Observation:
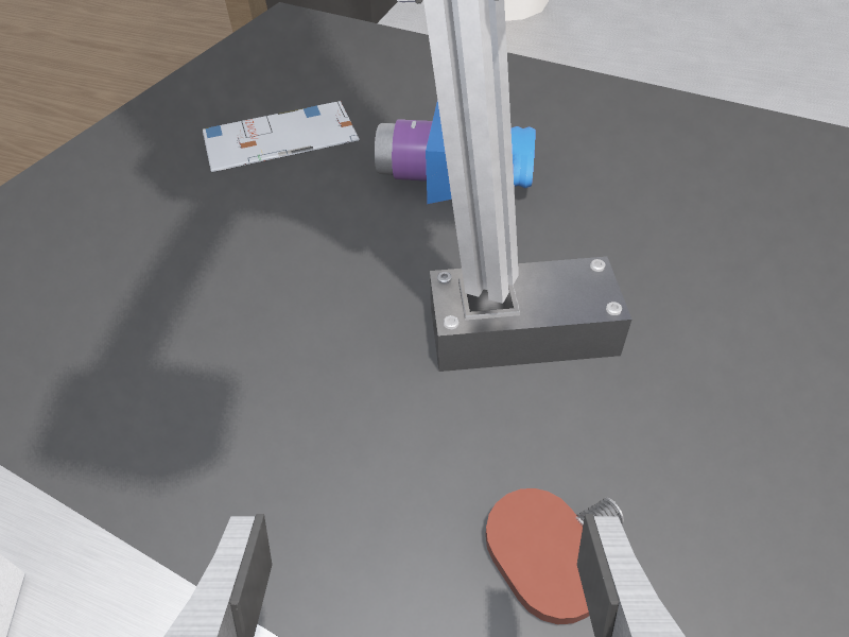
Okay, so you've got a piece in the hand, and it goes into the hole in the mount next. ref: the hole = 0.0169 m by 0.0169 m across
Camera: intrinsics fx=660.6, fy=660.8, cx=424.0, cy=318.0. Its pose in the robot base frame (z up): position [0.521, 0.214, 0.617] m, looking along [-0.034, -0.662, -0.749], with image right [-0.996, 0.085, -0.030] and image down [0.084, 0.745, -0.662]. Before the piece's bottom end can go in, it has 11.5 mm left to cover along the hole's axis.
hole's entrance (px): (488, 294)
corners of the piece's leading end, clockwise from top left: (481, 265), (518, 275), (502, 303), (465, 293)
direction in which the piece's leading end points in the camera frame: [0.14, 0.65, 0.75]
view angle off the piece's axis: 43.8°
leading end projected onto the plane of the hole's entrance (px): (490, 305)

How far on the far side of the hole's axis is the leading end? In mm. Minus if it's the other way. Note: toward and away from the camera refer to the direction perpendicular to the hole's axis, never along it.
-5.8

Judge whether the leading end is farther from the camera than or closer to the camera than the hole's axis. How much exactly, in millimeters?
closer, 5.8 mm

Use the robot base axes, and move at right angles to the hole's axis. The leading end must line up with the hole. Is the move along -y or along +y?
-y

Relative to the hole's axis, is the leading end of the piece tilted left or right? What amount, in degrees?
right, 6.4°

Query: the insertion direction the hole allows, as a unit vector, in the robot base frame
[0.00, 0.00, -1.00]

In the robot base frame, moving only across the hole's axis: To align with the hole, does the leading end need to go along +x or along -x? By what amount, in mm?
-x, 0.1 mm

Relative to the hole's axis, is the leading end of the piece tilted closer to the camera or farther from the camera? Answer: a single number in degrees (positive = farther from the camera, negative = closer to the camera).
+1.1

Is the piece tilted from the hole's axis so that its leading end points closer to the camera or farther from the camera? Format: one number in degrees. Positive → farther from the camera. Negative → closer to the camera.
+1.1

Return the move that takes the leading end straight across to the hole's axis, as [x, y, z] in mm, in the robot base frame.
[-0.1, -5.9, 0.0]

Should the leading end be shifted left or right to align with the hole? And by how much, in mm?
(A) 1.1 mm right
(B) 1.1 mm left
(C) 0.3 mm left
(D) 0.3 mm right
B

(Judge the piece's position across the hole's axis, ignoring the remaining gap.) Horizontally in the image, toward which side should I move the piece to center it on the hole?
The left.

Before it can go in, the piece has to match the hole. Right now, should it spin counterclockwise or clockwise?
counterclockwise

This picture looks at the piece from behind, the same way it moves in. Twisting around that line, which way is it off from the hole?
Clockwise.

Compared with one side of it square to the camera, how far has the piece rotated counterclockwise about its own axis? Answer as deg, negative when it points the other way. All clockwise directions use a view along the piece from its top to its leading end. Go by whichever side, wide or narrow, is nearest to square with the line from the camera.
-27.4
